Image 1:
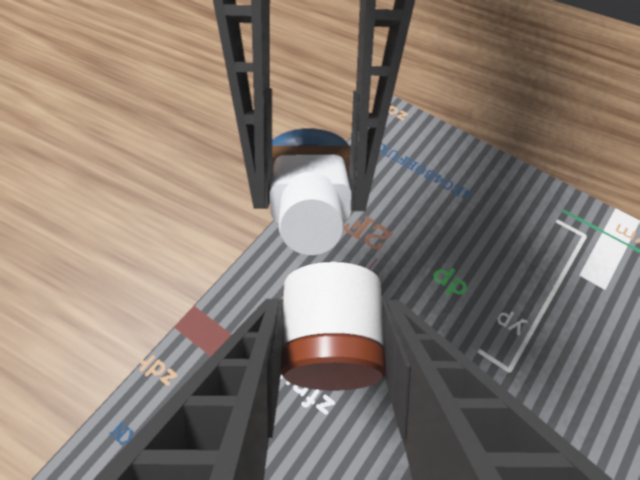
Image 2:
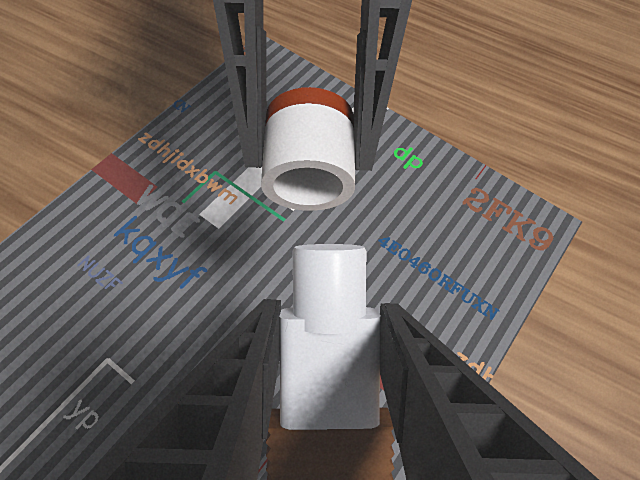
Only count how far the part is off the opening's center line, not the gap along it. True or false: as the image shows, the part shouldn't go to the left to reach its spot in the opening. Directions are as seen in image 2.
False
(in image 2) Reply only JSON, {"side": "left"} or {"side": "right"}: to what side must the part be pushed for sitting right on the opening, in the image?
{"side": "left"}
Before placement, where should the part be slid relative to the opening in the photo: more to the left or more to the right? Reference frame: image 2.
It should be slid more to the left.
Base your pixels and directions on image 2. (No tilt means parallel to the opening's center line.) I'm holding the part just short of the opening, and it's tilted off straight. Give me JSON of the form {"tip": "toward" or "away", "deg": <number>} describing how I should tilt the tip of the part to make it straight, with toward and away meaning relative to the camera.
{"tip": "away", "deg": 30.6}
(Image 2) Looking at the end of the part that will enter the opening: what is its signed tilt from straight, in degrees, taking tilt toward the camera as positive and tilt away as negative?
30.6°
